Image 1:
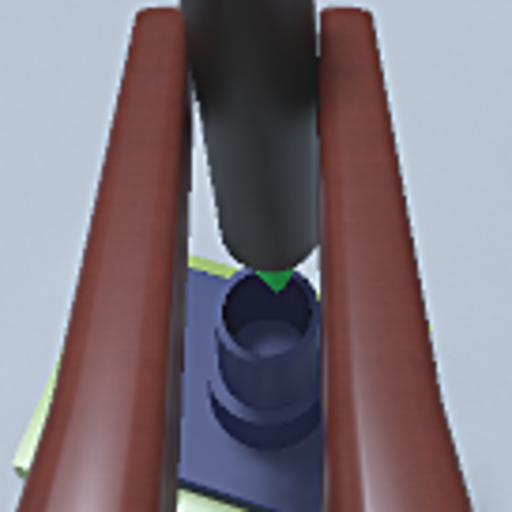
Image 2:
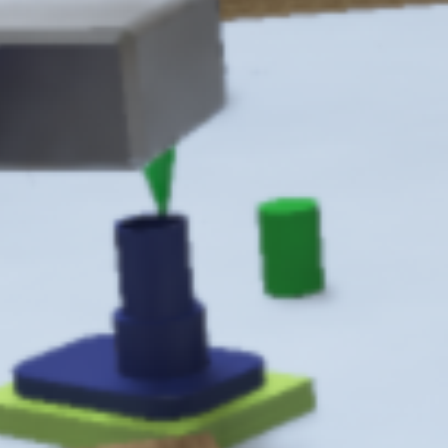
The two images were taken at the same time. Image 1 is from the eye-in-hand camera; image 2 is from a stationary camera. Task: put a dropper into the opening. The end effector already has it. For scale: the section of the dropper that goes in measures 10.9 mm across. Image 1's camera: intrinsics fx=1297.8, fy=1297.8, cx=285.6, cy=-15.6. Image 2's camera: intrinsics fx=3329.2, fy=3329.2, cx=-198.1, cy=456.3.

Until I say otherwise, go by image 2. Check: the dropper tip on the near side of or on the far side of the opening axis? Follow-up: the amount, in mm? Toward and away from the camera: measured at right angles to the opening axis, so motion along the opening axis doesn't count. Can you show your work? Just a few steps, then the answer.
Image 2: leading end at x=163, y=211, opening at x=150, y=221
Image 1: leading end at x=277, y=283, opening at x=267, y=311
Let g be the gap along the axis, d the offset away from image 2's camera, and s the offset to the right in image 2
s ≈ 2.9 mm
In image 2 it looks 1.8 mm out along the axis: 0.97 g + 0.24 d = 1.8
In image 1 it looks 3.9 mm out along the axis: 0.39 g + 0.85 d + 0.35 s = 3.9
Solving: g = 1.1 mm, d = 2.9 mm
=> far side, 2.9 mm

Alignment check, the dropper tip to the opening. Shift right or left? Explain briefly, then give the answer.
Leading end at x=163, y=211, opening at x=150, y=221
Gap along the axis ≈ 1.2 mm
Pushed straight in, it lands at x=164, y=217
Its miss has a component of 14.1 px right
Scale that way ≈ 4.86 px/mm
Offset = 14.1 / 4.86 = 2.9 mm
=> left
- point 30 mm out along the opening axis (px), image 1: x=264, y=214
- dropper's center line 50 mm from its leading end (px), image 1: x=258, y=101
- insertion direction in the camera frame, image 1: [0.00, 0.61, 0.80]
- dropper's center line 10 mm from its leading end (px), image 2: x=157, y=164
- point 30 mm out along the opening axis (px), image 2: x=137, y=79
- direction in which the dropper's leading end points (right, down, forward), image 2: [0.16, 0.95, 0.28]
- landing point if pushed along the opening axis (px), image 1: x=277, y=287
